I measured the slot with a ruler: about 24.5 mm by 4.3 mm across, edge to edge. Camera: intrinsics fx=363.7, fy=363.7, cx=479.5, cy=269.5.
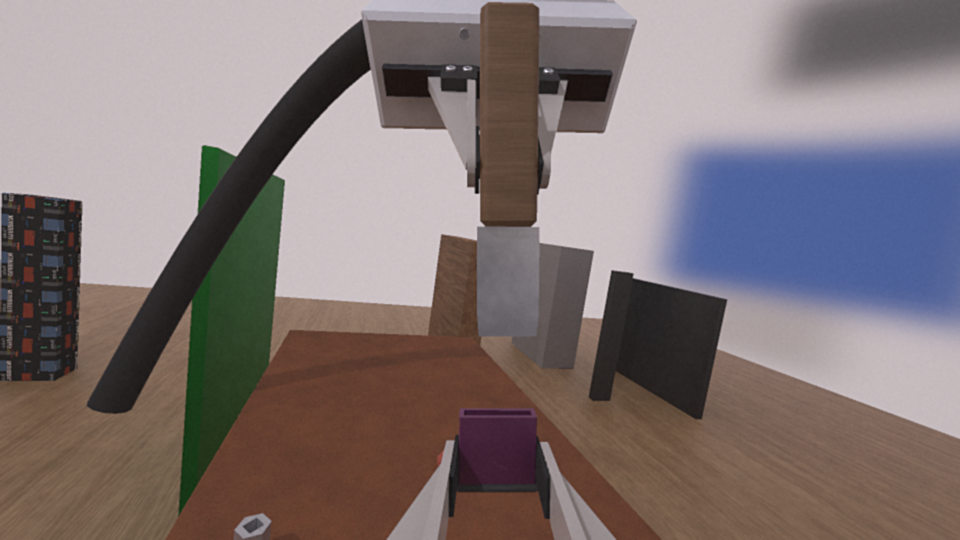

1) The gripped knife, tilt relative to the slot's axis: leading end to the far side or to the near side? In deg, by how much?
Far side, 1°

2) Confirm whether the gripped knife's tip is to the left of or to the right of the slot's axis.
Right

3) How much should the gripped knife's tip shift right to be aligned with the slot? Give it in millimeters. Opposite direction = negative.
-3

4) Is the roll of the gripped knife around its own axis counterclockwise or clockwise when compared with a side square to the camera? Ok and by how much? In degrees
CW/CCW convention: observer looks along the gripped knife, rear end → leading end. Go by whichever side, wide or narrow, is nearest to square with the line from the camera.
Counterclockwise, 6°

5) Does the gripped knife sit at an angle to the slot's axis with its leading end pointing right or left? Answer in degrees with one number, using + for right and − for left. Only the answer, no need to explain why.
1

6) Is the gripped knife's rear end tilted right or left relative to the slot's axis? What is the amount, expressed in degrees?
Left, 1°

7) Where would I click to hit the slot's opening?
(497, 412)

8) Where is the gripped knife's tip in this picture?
(507, 336)

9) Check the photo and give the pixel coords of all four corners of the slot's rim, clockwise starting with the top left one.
(463, 410), (530, 410), (532, 415), (463, 415)

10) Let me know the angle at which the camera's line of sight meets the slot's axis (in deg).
65°

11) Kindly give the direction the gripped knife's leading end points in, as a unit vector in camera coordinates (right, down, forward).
[0.00, 1.00, 0.07]

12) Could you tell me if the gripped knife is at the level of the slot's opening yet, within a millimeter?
No

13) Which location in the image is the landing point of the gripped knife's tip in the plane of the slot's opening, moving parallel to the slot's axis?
(506, 412)

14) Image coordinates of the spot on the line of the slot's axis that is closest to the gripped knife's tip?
(498, 335)
